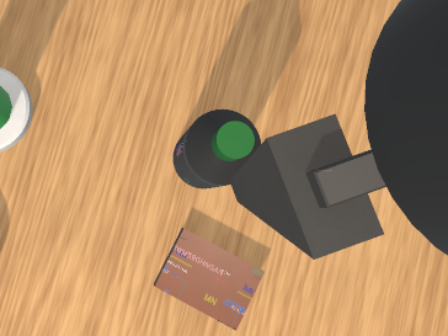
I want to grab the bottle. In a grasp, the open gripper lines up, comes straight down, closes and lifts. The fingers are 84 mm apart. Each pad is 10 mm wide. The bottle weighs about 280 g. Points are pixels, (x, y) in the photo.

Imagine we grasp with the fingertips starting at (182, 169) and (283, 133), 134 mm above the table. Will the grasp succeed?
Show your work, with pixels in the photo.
Way in: clear.
The fingers overlap it by 23 mm from their tips.
Width at the pads: 27 mm
Once gripped, the pads press on it about 5° from head-on.
Weight: about 280 g
Center of mass: (213, 152), 8 mm horizontally from the middle of where it's gripped
The pads can hold that.
Answer: Yes.
